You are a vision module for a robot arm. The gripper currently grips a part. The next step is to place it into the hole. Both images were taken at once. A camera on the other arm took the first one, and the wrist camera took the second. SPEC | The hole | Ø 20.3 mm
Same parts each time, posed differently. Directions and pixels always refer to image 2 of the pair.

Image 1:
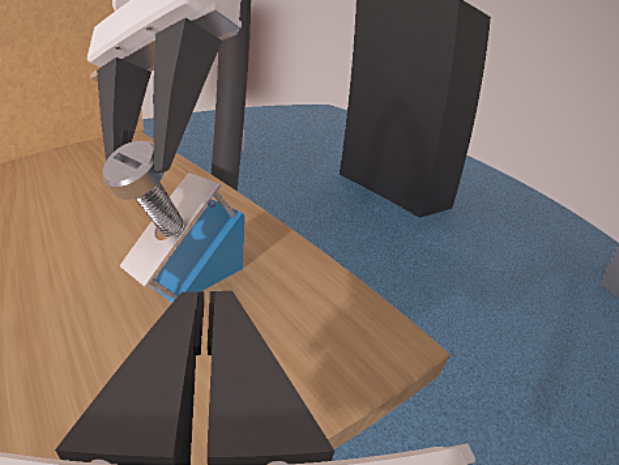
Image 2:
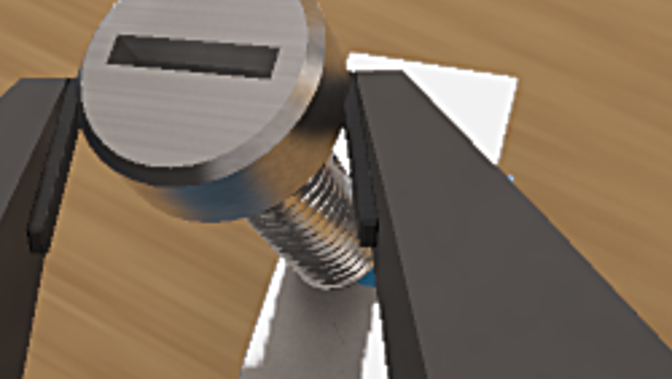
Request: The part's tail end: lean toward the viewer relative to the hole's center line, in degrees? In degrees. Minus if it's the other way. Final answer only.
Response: 4
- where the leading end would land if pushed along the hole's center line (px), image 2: (335, 247)
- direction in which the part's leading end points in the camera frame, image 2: [0.34, 0.46, 0.82]

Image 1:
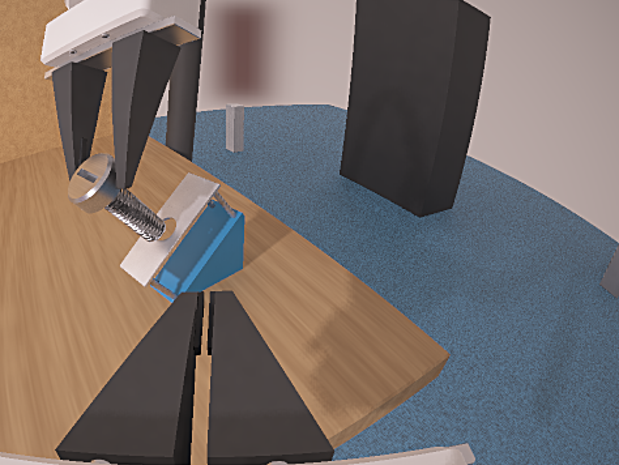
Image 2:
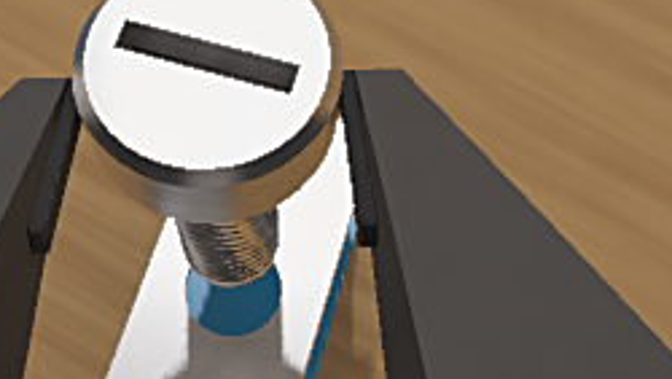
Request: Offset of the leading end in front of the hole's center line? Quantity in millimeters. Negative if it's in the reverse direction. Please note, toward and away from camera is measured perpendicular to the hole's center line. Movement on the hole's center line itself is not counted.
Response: -6.9
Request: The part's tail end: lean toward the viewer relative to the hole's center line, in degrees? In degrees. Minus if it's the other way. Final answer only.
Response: 0
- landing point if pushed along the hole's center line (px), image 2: (232, 255)
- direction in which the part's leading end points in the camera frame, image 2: [0.04, 0.46, 0.89]

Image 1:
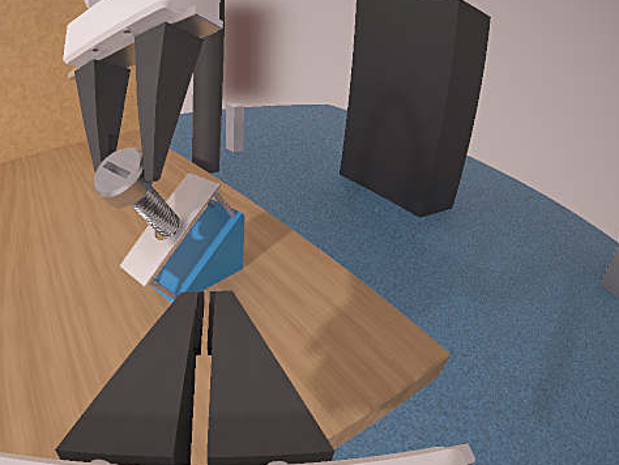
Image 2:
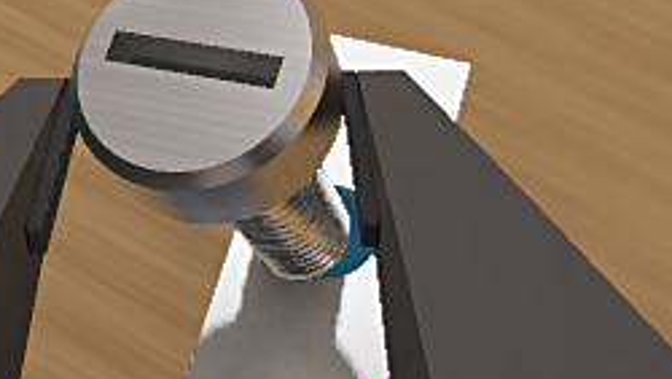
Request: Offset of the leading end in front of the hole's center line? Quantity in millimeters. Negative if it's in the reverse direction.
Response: 0.5
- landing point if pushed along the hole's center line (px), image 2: (302, 237)
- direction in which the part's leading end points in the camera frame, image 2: [0.26, 0.43, 0.86]

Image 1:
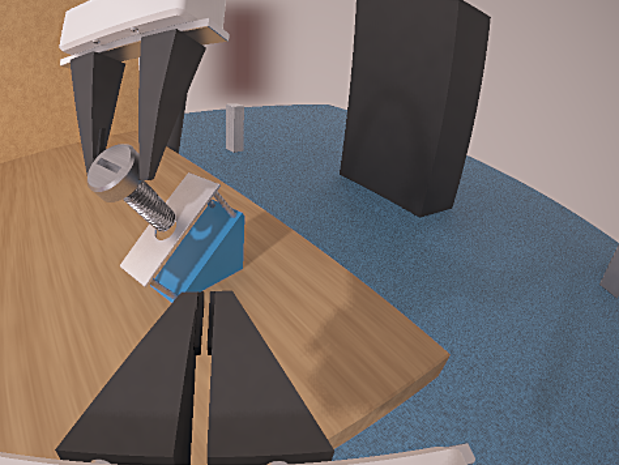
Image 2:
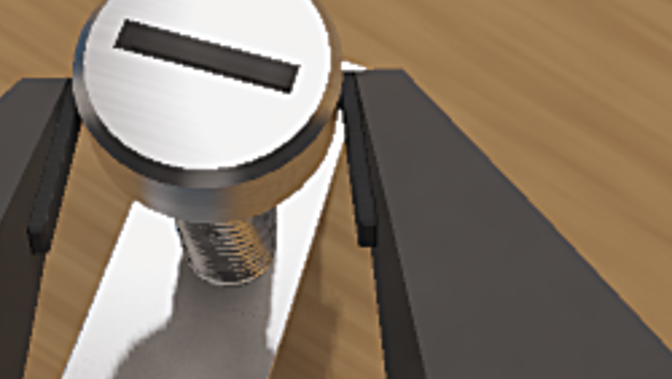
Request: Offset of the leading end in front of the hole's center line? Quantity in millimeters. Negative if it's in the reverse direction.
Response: 5.4
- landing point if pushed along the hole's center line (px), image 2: (229, 243)
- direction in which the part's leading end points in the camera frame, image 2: [0.03, 0.46, 0.89]

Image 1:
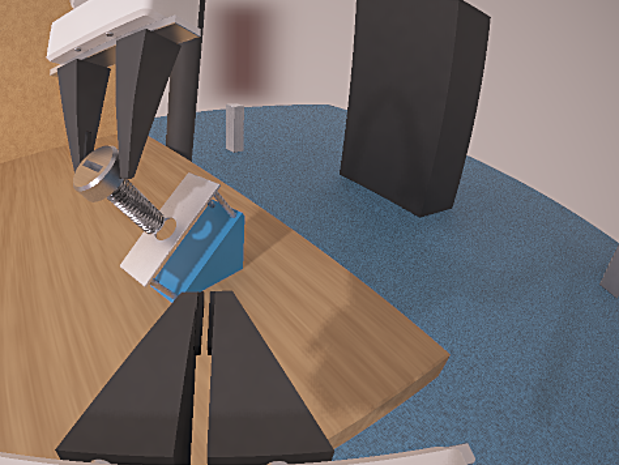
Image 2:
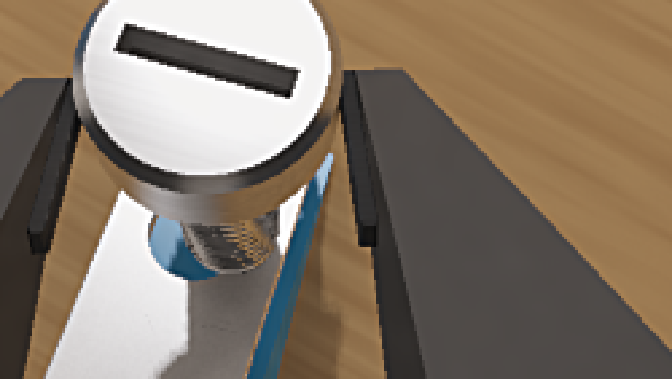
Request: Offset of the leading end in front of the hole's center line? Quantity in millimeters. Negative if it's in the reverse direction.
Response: 2.0
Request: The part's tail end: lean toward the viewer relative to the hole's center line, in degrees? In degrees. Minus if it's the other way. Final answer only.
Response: 2
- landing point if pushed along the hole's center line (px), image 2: (232, 236)
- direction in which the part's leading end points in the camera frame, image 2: [0.04, 0.42, 0.91]

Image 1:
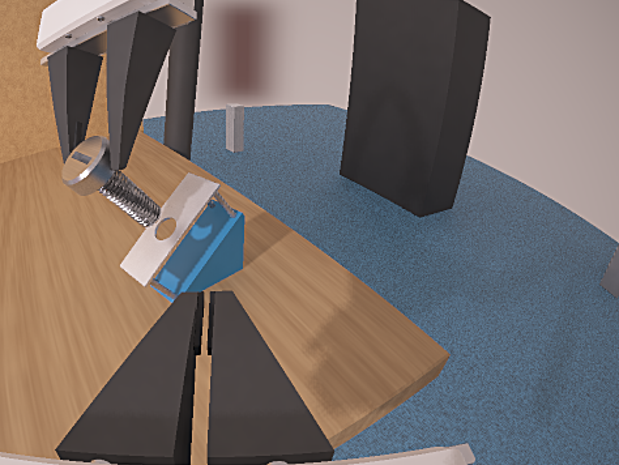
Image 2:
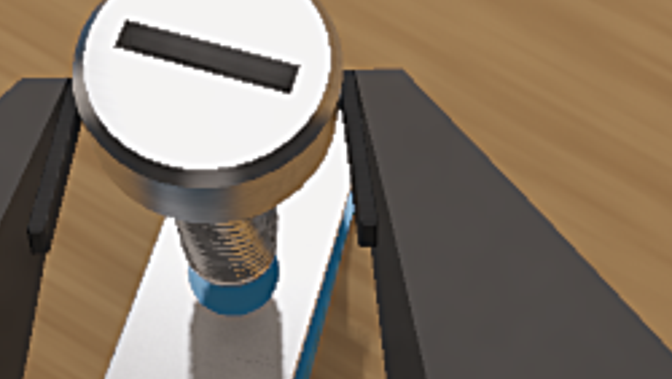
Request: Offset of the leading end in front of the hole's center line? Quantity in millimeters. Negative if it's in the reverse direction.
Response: 0.0
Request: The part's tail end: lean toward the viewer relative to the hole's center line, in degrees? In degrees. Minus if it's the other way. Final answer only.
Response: 0
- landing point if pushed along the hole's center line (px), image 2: (233, 270)
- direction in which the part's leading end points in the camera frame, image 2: [0.03, 0.46, 0.89]
